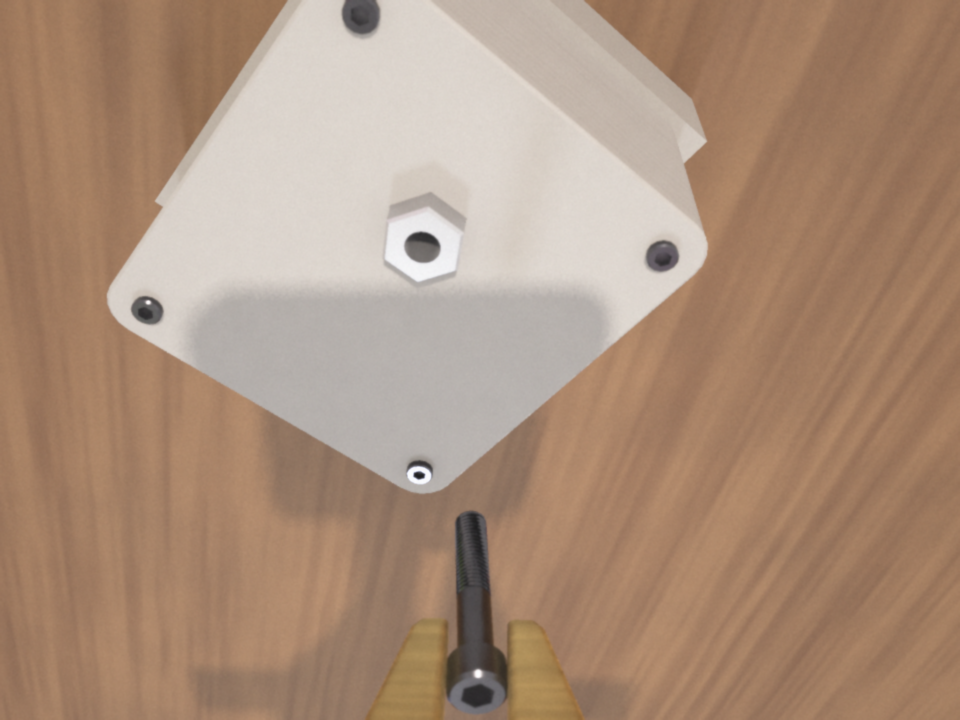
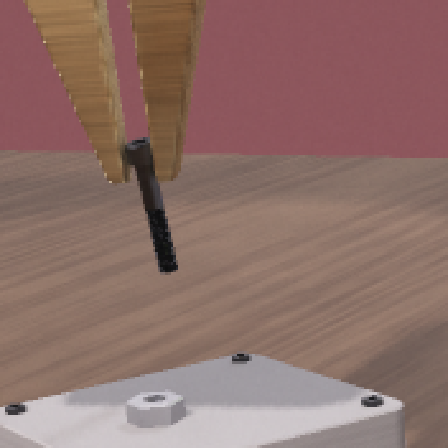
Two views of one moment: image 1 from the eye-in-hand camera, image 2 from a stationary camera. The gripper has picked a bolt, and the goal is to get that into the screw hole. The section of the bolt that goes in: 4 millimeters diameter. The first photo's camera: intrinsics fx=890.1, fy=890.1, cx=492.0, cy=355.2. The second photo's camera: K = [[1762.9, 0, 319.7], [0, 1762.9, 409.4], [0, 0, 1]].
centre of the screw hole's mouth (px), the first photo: x=422, y=247
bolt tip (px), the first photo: x=470, y=522
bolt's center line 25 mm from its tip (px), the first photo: x=477, y=686
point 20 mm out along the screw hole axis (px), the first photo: x=402, y=348
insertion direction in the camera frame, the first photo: [0.04, -0.61, 0.79]
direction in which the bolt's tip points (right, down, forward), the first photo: [-0.05, -0.49, 0.87]
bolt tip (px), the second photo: x=168, y=270
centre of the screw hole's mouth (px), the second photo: x=154, y=398
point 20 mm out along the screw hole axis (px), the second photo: x=145, y=291
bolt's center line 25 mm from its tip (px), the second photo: x=140, y=147
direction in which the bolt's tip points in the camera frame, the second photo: [0.18, 0.91, 0.39]
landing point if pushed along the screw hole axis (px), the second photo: x=176, y=357
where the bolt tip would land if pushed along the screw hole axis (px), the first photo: x=477, y=426
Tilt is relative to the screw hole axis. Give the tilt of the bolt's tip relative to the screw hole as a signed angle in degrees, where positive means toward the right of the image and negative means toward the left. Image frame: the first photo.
-3.8°
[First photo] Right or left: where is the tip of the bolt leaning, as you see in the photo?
left
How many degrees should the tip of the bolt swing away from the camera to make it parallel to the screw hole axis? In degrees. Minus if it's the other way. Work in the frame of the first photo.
-8.8
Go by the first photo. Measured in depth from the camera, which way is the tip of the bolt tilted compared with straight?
Away from the camera
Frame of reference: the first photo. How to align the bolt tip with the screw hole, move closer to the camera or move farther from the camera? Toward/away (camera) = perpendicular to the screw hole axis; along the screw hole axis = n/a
closer
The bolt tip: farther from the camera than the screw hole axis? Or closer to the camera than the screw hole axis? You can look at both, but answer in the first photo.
farther
